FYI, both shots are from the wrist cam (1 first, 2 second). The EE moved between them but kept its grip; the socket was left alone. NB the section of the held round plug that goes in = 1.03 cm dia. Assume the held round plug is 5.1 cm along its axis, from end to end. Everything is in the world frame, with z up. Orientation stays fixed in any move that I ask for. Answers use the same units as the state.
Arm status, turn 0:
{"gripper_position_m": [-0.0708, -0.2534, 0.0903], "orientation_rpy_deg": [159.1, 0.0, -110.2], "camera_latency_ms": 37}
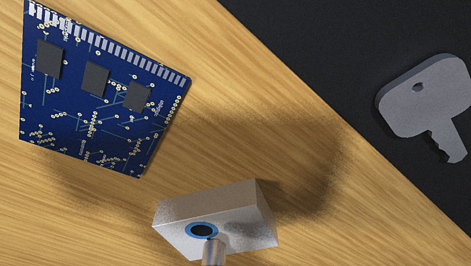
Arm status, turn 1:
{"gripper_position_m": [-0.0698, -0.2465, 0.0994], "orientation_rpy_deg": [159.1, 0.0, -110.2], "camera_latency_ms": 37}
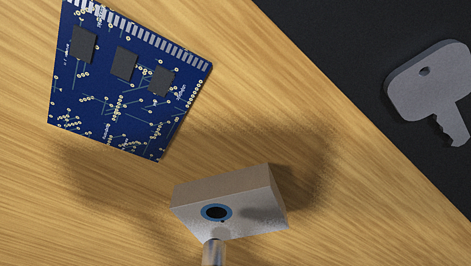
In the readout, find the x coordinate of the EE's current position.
-0.0698 m
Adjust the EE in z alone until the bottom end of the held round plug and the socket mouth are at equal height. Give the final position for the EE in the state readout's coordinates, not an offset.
[-0.0698, -0.2465, 0.0818]
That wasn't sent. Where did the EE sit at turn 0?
[-0.0708, -0.2534, 0.0903]
